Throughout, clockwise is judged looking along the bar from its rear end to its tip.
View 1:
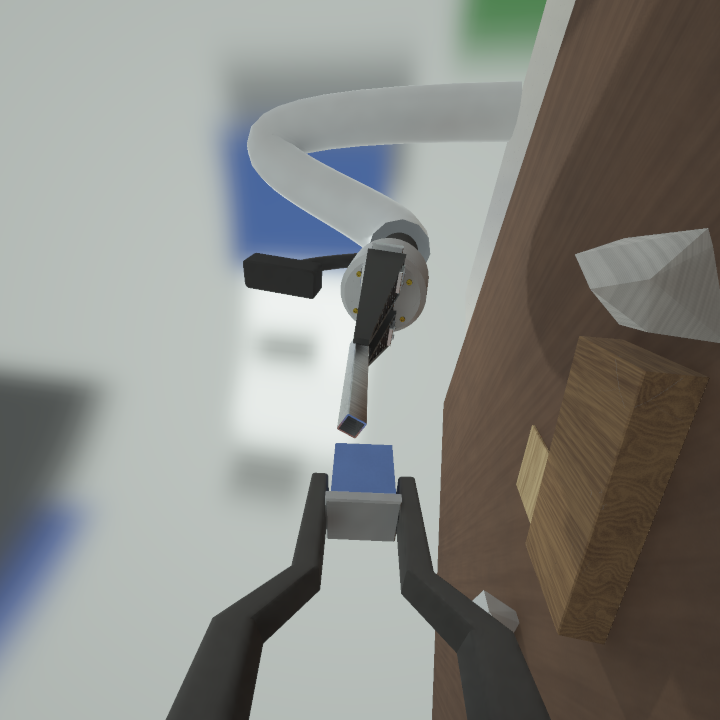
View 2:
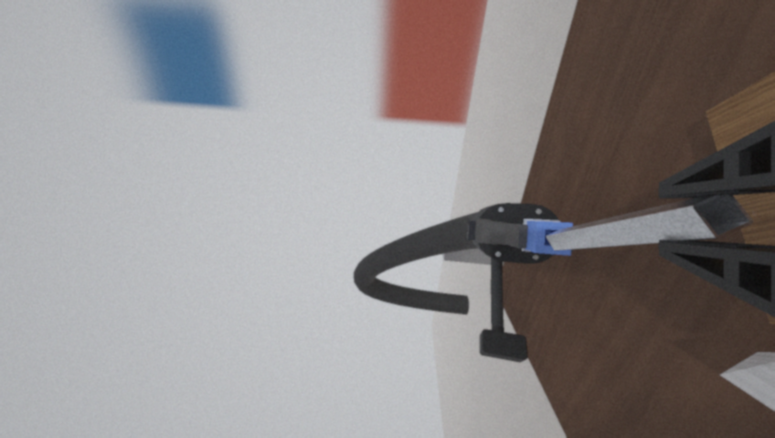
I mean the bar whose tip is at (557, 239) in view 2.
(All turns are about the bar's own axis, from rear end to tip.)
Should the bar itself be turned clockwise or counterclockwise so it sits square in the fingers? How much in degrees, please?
Clockwise, 26.7 degrees
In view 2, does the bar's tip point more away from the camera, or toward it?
Away
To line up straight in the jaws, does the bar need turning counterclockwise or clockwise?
Clockwise
